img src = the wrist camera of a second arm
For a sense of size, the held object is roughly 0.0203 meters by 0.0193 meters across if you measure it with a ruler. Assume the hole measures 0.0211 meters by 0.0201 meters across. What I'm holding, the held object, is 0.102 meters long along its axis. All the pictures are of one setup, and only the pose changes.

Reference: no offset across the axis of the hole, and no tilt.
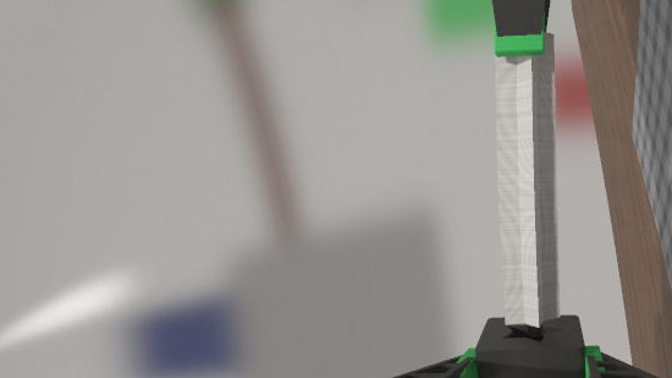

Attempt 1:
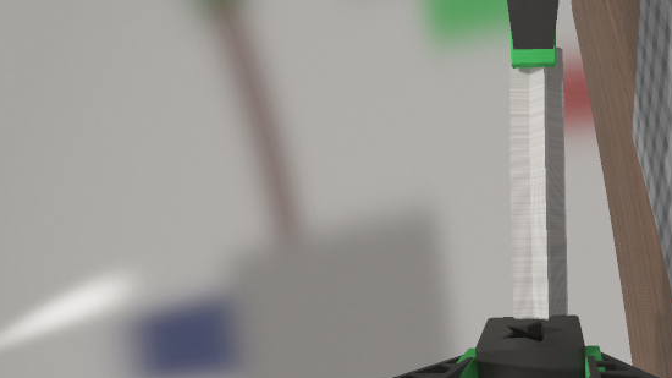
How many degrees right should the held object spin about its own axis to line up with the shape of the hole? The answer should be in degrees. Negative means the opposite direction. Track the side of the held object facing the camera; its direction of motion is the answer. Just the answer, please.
-2
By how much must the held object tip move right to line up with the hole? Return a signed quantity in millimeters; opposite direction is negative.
-3

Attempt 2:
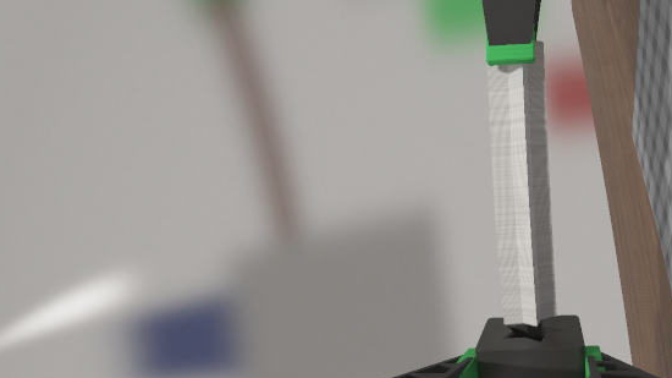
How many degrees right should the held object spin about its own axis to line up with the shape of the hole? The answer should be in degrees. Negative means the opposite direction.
-1
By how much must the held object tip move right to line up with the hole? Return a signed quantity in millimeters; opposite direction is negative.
1

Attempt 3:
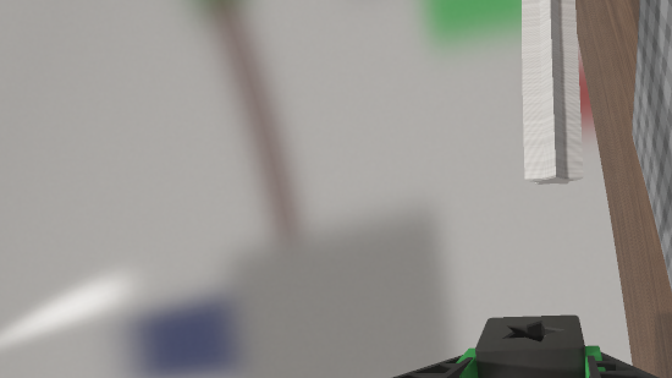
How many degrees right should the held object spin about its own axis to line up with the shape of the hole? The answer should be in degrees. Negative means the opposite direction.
14
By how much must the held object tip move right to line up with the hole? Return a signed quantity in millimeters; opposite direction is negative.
-10

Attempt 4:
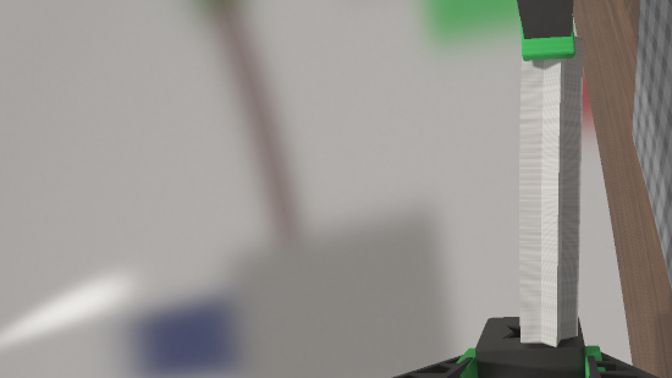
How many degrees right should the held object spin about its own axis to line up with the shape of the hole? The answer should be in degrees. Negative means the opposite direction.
0
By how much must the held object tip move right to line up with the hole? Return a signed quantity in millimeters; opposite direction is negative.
-5

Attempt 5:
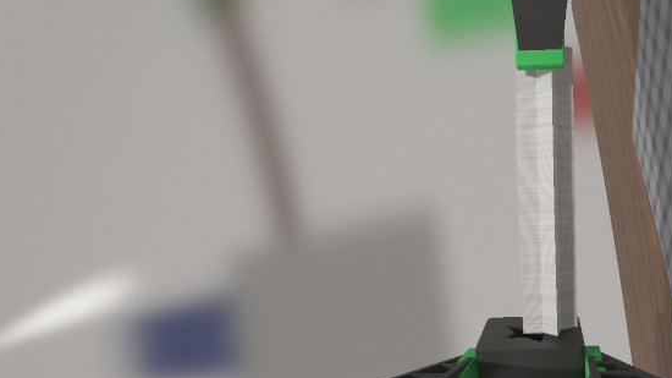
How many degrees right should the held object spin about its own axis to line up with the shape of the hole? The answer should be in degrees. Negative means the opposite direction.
0
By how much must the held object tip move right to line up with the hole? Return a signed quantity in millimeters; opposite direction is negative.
-6

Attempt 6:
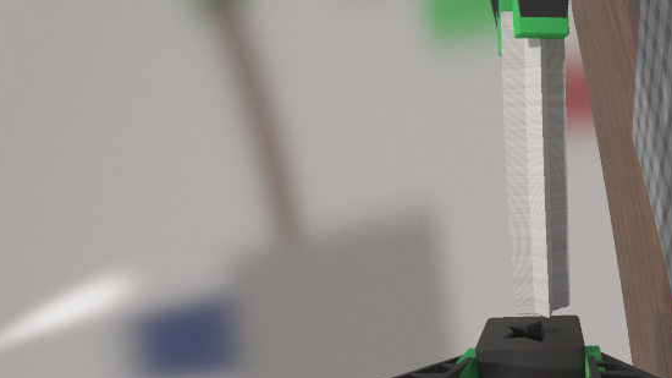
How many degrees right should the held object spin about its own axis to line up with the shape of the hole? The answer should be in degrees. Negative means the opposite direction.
1
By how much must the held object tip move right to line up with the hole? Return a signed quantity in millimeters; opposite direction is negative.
-4
